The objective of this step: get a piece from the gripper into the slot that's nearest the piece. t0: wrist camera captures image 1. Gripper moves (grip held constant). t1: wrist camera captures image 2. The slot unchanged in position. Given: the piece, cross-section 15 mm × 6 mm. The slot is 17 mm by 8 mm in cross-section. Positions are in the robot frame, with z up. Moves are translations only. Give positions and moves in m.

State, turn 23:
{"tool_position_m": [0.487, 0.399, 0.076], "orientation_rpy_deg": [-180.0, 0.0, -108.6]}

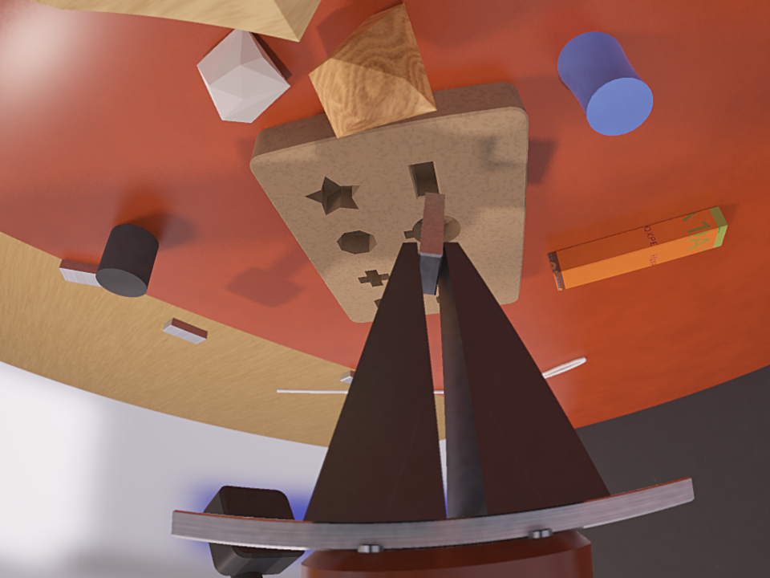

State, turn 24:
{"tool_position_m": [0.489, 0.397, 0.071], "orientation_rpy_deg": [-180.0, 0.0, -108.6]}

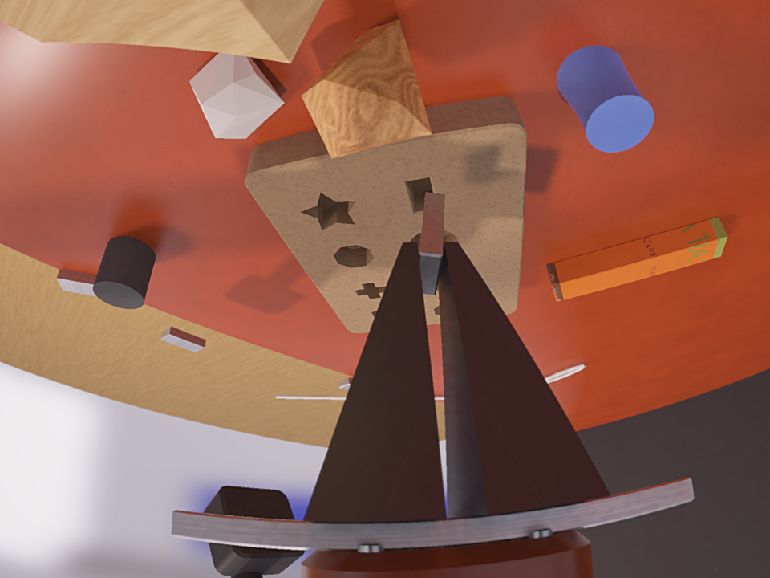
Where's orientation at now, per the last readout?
[-180.0, 0.0, -108.6]
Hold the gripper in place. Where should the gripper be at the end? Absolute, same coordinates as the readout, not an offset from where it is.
[0.489, 0.397, 0.071]
